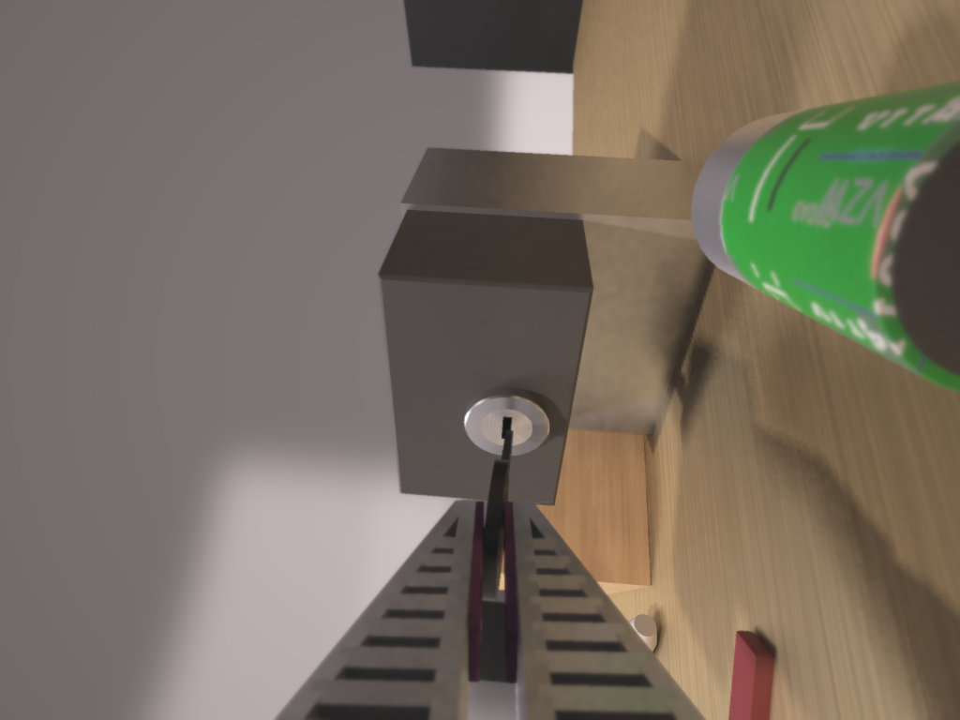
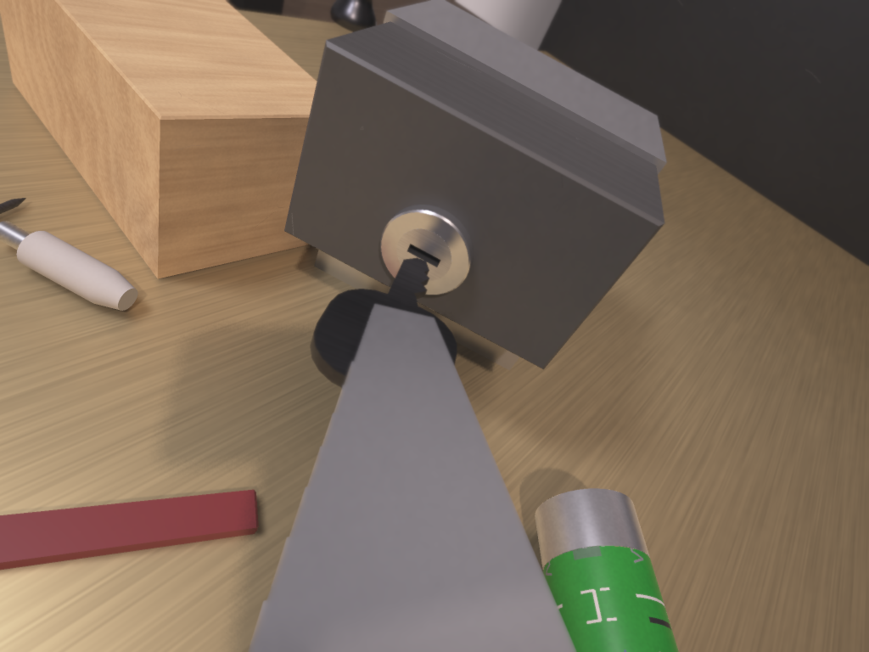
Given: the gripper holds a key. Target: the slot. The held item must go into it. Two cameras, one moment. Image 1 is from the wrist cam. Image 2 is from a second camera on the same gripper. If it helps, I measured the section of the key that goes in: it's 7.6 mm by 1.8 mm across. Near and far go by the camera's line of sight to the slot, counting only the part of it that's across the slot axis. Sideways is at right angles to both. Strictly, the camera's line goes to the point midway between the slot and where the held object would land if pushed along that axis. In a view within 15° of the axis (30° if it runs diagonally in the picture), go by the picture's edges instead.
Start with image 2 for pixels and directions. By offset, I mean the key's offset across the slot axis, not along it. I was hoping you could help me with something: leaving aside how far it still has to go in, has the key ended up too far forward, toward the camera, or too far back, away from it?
back
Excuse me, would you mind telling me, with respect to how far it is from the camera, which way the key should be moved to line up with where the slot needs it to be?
Nearer the camera
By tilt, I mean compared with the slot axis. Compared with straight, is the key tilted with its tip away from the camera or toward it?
It's tilted with its tip away from the camera.
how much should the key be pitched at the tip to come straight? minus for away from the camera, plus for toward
+4°
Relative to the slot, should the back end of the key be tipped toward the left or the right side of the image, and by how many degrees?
Toward the left side, 6 degrees
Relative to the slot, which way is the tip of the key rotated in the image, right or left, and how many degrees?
Left, 6 degrees
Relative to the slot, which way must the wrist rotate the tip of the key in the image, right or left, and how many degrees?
Right, 6 degrees
